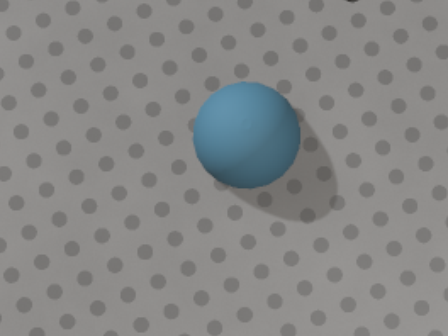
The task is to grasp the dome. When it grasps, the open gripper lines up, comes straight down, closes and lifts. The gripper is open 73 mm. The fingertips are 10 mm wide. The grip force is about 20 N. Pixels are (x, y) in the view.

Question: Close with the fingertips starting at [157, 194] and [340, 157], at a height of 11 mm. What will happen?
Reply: A finger catches its edge, and pushes it aside.
